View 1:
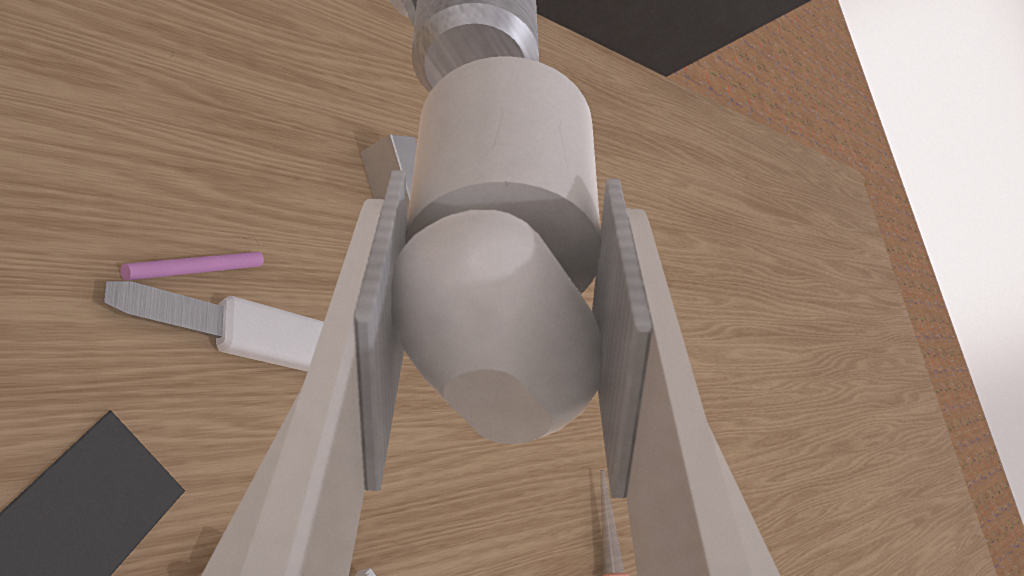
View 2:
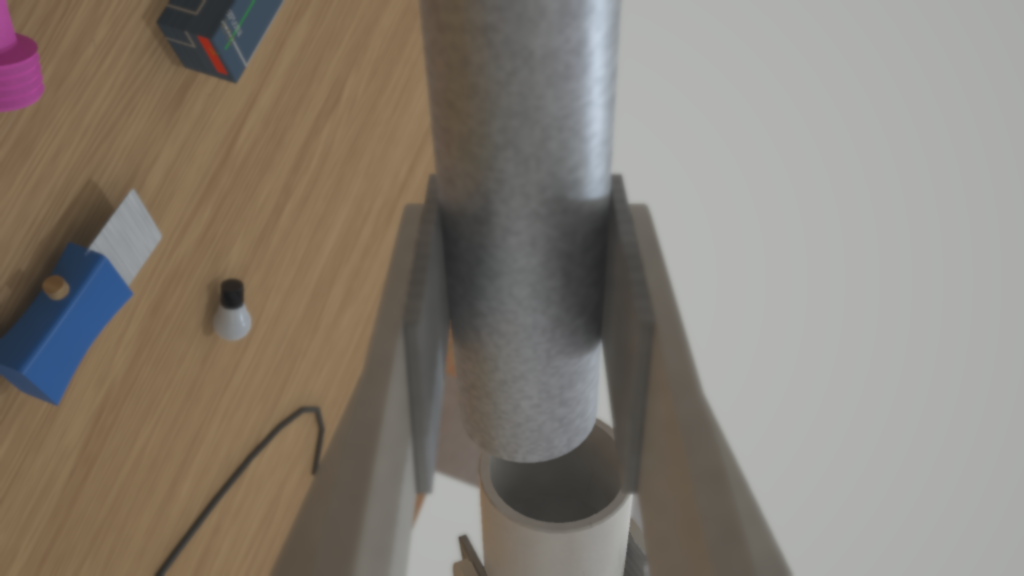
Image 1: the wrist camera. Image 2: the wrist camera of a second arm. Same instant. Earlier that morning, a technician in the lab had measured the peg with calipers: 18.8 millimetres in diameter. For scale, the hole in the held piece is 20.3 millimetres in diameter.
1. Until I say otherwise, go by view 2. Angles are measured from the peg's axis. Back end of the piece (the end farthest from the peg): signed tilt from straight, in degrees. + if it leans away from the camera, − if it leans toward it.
-2°

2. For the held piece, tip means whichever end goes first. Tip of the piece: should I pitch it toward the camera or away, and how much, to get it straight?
Toward, 2°

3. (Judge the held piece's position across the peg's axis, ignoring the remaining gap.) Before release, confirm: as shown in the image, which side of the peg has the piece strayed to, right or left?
Right

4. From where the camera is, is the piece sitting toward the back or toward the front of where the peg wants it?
back

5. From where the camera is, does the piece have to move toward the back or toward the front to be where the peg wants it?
front
